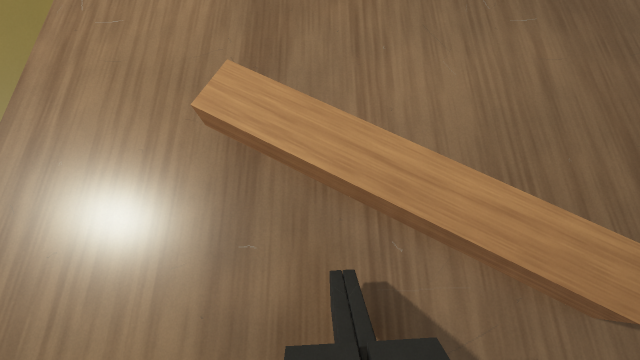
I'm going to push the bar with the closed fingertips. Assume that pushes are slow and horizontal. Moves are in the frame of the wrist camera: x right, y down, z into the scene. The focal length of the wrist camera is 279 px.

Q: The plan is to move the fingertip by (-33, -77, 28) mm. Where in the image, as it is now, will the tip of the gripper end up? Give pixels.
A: (264, 93)

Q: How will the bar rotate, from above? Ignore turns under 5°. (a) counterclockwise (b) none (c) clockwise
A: c
